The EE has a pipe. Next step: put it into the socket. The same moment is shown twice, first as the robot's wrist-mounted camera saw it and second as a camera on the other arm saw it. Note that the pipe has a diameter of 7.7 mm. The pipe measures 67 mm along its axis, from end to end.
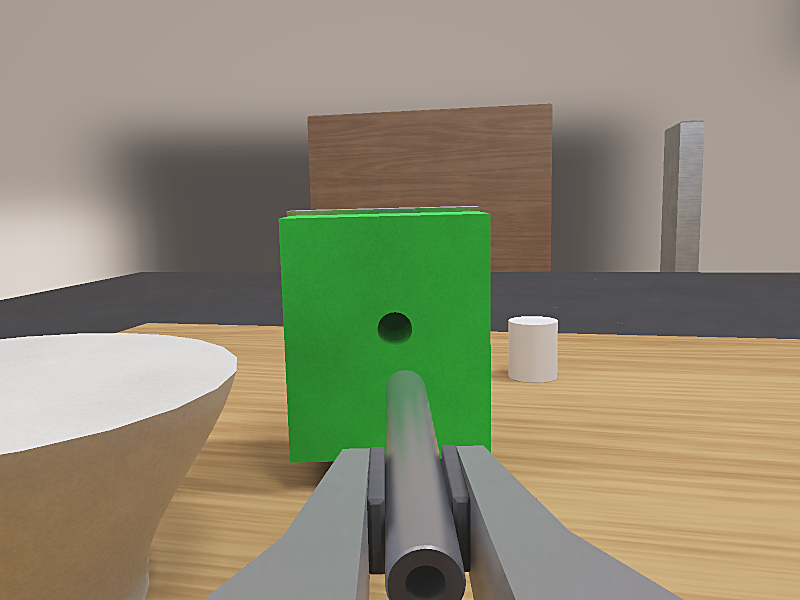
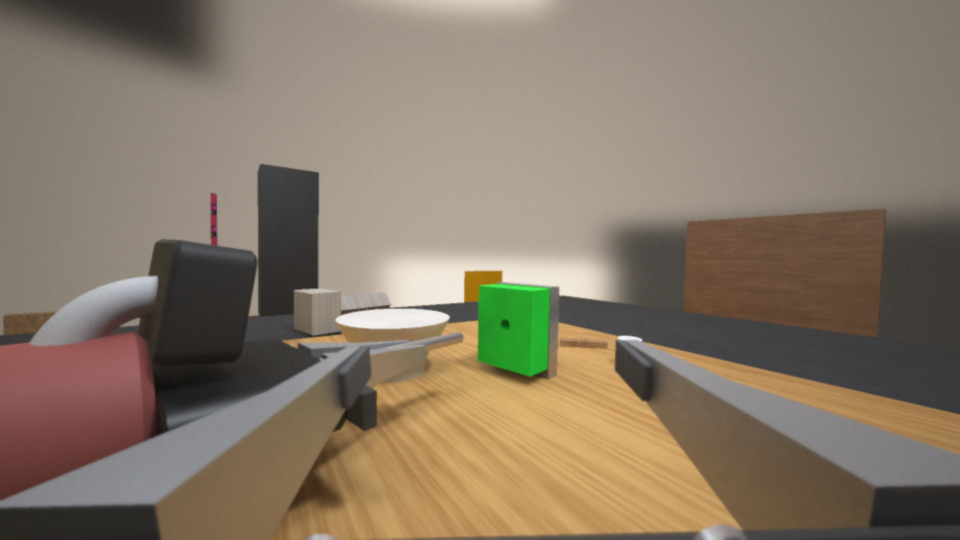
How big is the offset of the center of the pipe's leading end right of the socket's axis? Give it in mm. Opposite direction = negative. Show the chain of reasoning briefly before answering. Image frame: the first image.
Tip at (405, 390), socket at (394, 329)
Gap along the axis ≈ 52.8 mm
Pushed straight in, it lands at (399, 334)
Its miss has a component of 4.8 px right
Scale that way ≈ 3.8 px/mm
Offset = 4.8 / 3.8 = 1.3 mm
Answer: 1.3
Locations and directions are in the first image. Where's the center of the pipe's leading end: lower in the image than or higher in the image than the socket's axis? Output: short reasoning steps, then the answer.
Tip at (405, 390), socket at (394, 329)
Gap along the axis ≈ 52.8 mm
Pushed straight in, it lands at (399, 334)
Its miss has a component of 5.5 px down in the image
Scale that way ≈ 3.74 px/mm
Offset = 5.5 / 3.74 = 1.5 mm
Answer: lower
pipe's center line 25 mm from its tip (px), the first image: (410, 435)
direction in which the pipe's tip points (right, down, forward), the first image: [0.00, -0.15, 0.99]
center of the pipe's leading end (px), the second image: (459, 337)
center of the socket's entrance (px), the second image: (505, 324)
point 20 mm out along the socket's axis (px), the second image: (489, 328)
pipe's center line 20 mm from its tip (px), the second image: (437, 342)
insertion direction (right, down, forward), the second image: [0.67, -0.02, 0.75]
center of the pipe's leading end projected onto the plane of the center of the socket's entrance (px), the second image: (506, 326)
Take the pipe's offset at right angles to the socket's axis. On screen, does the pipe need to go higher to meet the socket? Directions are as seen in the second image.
Yes
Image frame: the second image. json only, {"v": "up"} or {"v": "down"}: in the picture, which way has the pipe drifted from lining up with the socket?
{"v": "down"}
